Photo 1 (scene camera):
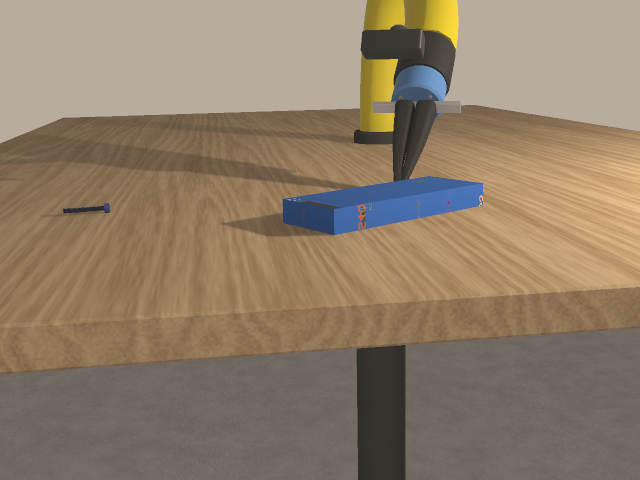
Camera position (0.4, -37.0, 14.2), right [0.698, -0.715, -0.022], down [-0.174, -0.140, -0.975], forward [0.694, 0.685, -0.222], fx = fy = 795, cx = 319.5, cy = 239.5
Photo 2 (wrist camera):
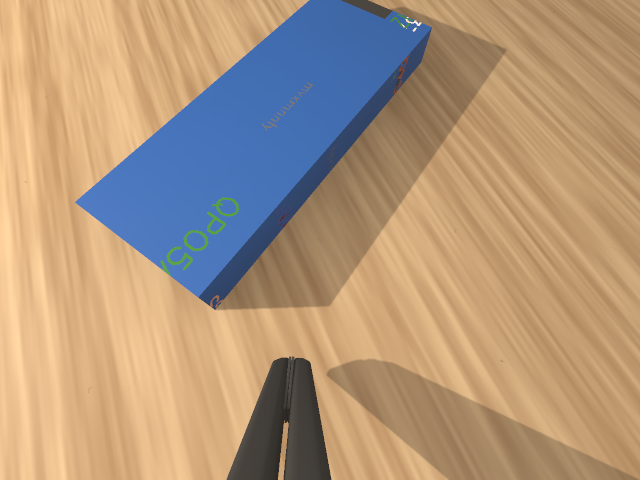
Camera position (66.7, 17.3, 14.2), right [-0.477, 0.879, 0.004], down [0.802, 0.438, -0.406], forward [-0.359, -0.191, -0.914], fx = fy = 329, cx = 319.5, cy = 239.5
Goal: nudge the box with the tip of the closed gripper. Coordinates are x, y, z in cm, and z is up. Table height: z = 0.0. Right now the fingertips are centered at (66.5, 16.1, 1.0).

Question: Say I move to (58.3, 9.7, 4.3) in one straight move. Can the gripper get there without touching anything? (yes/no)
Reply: yes

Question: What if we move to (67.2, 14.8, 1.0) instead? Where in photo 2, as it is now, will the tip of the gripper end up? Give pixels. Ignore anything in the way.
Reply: (253, 362)

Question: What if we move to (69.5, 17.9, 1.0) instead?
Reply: (294, 478)

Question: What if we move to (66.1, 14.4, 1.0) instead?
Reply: (258, 332)

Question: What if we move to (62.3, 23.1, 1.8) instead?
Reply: (519, 352)

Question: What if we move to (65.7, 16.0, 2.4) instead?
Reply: (299, 337)
